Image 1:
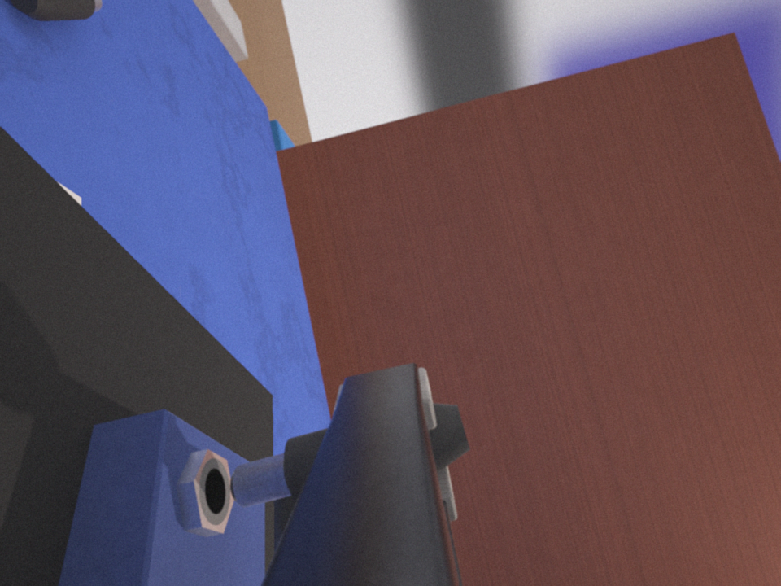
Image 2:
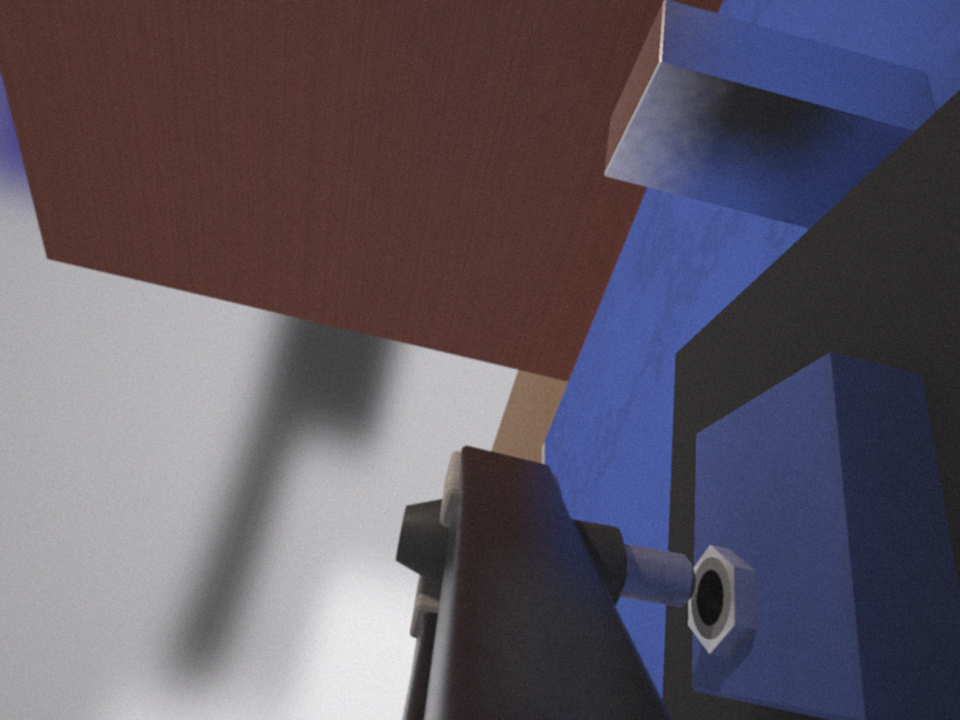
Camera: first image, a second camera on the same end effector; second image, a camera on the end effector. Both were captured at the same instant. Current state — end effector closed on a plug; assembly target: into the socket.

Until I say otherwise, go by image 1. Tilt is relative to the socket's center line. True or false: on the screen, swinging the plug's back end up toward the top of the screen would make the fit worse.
True

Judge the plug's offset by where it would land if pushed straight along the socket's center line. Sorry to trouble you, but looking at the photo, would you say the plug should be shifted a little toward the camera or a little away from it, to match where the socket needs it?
toward

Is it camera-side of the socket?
No.

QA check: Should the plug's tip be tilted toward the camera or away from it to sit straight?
The tip should be tilted 2° toward the camera.

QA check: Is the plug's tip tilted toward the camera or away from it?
The tip is tilted 2° away from the camera.
